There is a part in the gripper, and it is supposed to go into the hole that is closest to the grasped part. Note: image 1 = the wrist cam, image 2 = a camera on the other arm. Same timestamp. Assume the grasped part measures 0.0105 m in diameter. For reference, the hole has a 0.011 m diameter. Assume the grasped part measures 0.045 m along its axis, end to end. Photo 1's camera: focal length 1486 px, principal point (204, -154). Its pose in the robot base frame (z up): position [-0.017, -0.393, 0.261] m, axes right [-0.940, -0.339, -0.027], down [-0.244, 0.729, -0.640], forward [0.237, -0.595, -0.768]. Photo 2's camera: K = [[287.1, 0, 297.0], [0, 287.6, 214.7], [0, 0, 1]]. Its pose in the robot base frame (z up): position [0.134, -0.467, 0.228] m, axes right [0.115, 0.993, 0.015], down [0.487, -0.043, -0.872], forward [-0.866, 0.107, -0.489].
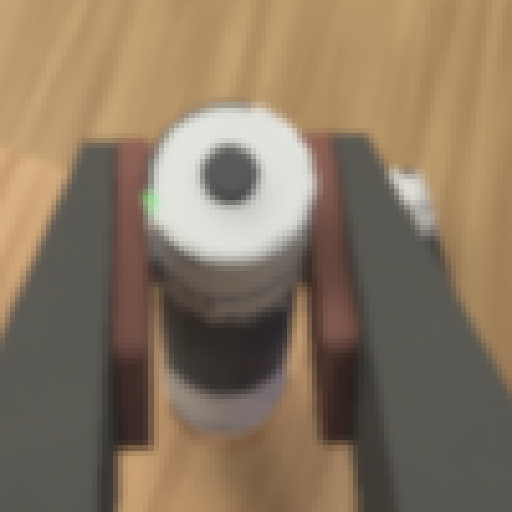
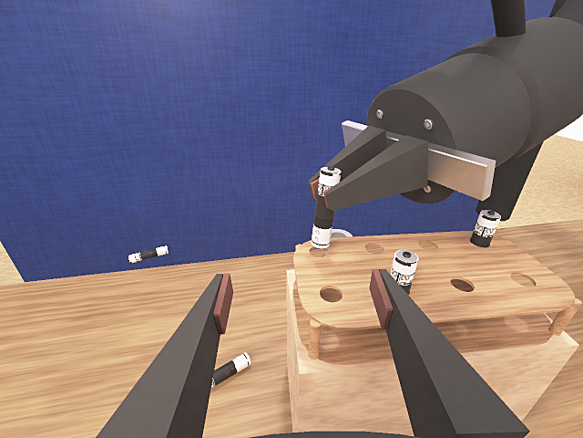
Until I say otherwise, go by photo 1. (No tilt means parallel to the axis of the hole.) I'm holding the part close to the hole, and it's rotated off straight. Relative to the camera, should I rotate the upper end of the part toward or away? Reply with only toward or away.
away

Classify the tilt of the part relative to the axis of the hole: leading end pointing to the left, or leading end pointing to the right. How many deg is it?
left, 1°

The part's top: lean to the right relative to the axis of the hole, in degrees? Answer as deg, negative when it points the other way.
1
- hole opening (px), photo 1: (229, 388)
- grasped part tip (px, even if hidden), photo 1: (224, 372)
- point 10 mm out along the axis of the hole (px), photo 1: (228, 345)
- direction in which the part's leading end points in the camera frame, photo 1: [0.00, 0.56, 0.83]
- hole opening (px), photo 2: (318, 251)
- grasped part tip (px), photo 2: (320, 244)
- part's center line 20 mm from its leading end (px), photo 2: (324, 212)
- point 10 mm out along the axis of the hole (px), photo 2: (319, 237)
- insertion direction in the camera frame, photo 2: [-0.02, 0.87, 0.49]
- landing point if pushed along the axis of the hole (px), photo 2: (319, 251)
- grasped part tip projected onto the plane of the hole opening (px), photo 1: (225, 395)

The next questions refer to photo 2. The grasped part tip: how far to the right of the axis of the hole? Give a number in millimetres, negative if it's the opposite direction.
0.7
